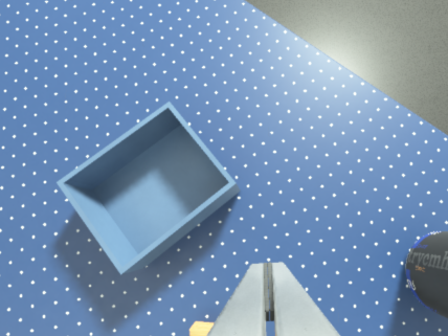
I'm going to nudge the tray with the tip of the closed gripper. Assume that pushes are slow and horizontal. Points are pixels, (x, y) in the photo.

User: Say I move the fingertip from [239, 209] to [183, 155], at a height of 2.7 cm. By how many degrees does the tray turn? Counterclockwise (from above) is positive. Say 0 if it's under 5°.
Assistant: 30
